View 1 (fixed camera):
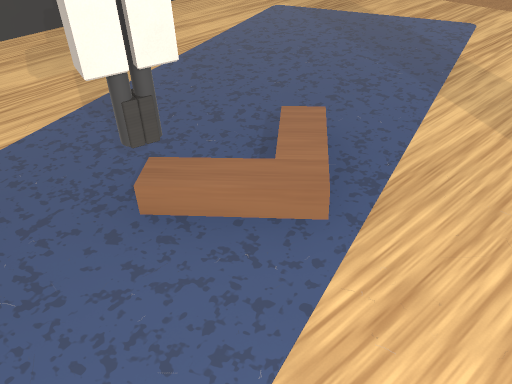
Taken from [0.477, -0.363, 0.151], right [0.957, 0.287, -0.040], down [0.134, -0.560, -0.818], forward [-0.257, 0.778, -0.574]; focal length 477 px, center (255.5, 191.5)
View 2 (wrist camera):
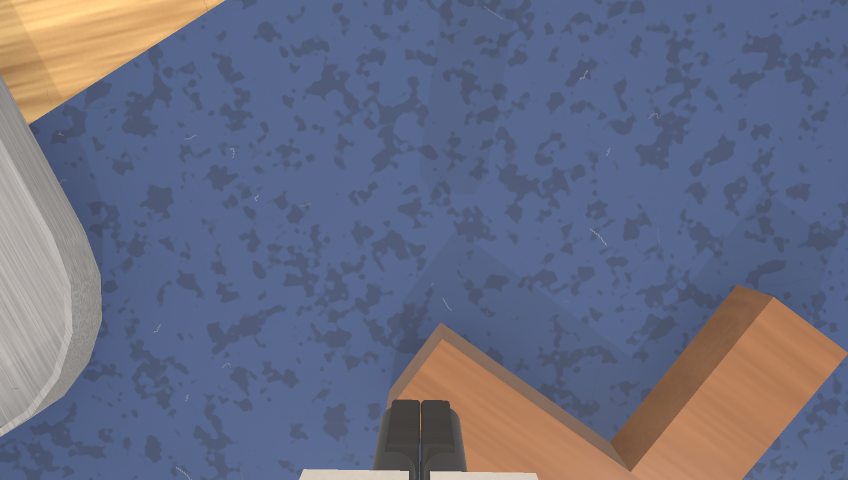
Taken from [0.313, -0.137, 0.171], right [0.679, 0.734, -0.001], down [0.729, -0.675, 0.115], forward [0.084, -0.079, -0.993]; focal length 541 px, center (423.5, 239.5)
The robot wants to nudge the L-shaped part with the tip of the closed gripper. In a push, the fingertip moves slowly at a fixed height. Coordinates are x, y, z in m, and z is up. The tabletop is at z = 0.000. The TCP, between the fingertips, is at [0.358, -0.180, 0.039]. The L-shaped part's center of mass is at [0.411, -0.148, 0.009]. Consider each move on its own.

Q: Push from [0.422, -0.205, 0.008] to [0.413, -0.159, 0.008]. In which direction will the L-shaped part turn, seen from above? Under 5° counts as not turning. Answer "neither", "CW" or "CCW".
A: neither

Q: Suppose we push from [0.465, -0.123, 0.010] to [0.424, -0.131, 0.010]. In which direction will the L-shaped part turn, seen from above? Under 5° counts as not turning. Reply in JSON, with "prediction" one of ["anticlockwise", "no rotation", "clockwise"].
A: {"prediction": "anticlockwise"}

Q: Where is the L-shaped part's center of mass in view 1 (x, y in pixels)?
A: [264, 168]

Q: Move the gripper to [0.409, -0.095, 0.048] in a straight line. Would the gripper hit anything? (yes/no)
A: no

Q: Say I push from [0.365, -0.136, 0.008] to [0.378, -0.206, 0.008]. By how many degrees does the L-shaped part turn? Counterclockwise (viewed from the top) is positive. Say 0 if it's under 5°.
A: 40

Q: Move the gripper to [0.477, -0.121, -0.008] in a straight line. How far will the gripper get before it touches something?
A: About 0.063 m
